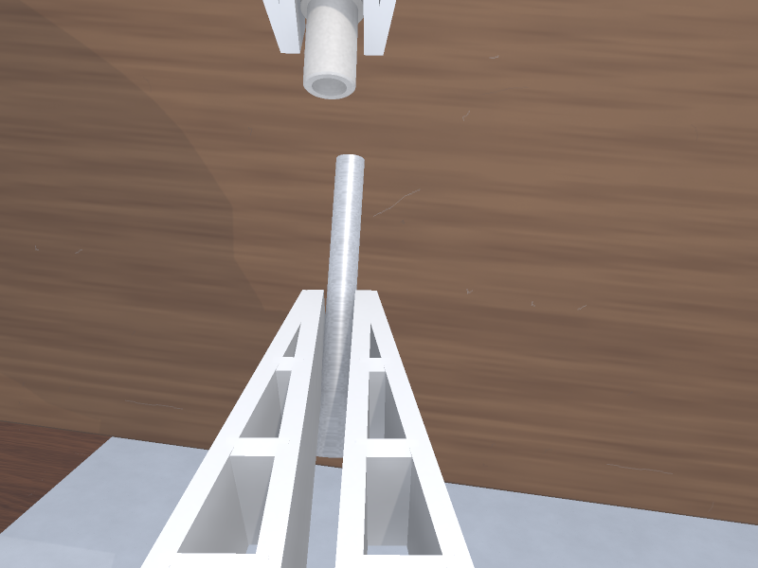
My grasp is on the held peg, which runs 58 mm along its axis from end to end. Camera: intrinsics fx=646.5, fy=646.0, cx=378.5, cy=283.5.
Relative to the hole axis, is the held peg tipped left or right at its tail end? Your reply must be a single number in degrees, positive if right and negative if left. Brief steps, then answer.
Leading end at (350, 159)
50 mm back along its center line: (334, 410)
If it were straight, that would be at (341, 410)
The difference has a component of 7.1 px left
At about 5.36 px/mm, that's 7.1 / 5.36 = 1.3 mm
Its tail end leans asin(1.3 / 50) = 1° that way, so its leading end points right
Answer: -1
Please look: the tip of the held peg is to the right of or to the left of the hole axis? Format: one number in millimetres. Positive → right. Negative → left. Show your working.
Leading end at (350, 159), hole at (329, 87)
Gap along the axis ≈ 16.4 mm
Pushed straight in, it lands at (353, 85)
Its miss has a component of 23.8 px right
Scale that way ≈ 4.81 px/mm
Offset = 23.8 / 4.81 = 4.9 mm
Answer: 4.9
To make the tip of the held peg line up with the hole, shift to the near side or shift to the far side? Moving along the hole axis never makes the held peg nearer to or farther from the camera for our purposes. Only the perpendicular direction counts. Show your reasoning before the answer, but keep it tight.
Leading end at (350, 159), hole at (329, 87)
Gap along the axis ≈ 16.4 mm
Pushed straight in, it lands at (353, 85)
Its miss has a component of 2.9 px to the near side
Scale that way ≈ 2.45 px/mm
Offset = 2.9 / 2.45 = 1.2 mm
Answer: Far side
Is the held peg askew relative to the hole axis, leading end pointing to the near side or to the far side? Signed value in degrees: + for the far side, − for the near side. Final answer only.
-2
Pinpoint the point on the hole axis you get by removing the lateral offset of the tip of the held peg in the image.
(326, 160)
